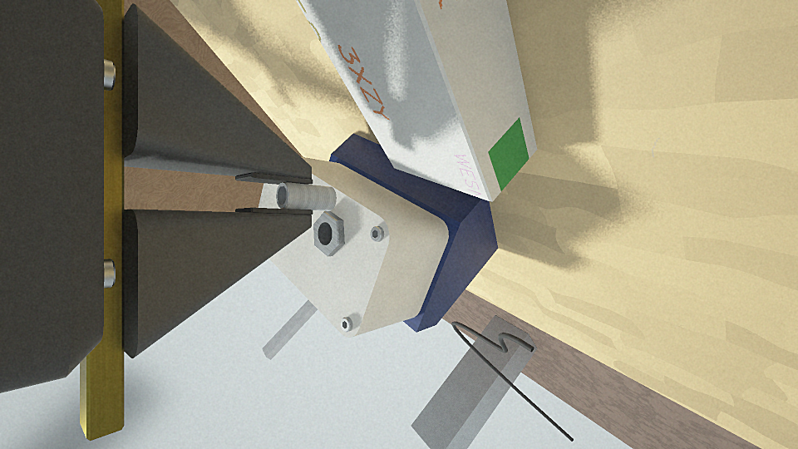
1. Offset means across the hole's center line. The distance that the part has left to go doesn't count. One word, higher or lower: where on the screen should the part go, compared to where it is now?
lower
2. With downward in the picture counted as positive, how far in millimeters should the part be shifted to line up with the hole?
+12.2 mm
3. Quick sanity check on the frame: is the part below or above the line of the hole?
Above
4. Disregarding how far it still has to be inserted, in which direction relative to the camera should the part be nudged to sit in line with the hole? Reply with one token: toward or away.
away
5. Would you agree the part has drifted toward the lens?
Yes
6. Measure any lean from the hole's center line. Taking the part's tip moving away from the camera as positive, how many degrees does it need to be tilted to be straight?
4°
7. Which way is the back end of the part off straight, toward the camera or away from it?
Away from the camera, by 4°.
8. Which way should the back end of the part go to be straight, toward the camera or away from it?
Toward the camera, by 4°.
